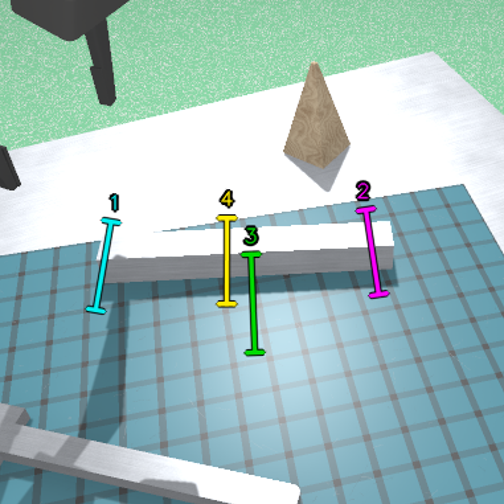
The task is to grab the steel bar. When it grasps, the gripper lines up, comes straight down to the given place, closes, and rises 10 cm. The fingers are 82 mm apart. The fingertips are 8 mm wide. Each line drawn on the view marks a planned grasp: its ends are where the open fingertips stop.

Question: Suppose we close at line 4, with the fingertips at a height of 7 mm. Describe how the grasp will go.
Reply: It's held firmly, and lifts cleanly.
